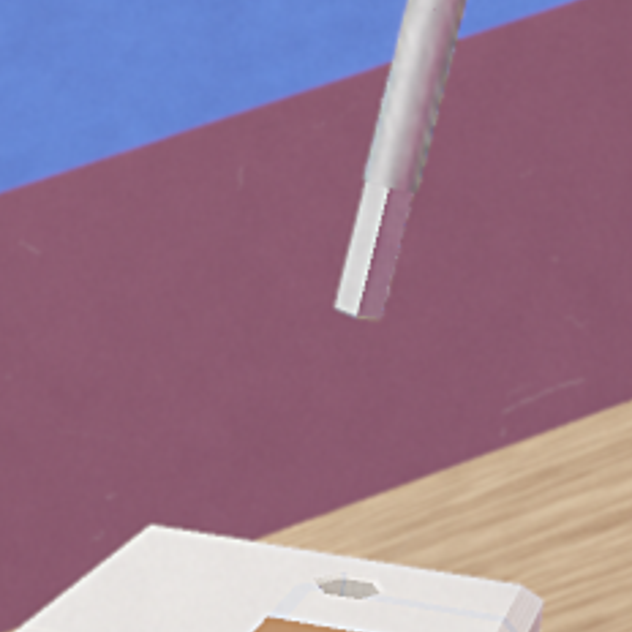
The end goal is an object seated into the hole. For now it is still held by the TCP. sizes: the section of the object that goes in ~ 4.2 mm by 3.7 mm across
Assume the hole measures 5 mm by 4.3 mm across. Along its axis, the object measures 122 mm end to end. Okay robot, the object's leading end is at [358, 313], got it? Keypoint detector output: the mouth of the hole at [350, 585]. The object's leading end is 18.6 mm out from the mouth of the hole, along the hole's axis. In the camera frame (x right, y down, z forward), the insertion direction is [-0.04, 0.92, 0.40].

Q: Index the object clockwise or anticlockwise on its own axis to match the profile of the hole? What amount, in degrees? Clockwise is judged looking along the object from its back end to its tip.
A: Anticlockwise, 19°

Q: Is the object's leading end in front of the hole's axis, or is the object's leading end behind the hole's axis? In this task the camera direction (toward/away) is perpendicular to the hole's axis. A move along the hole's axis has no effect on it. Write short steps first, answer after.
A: Tip at [358, 313], hole at [350, 585]
Gap along the axis ≈ 18.6 mm
Pushed straight in, it lands at [341, 536]
Its miss has a component of 47.9 px away from the viewer
Scale that way ≈ 4.33 px/mm
Offset = 47.9 / 4.33 = 11.1 mm
=> Behind

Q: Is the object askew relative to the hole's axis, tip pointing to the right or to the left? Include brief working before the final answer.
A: Tip at [358, 313]
20 mm back along its center line: [425, 49]
If it were straight, that would be at [378, 42]
The difference has a component of 47.0 px to the right
At about 13.62 px/mm, that's 47.0 / 13.62 = 3.5 mm
Its back end leans asin(3.5 / 20) = 10° that way, so its tip points to the left
=> Left
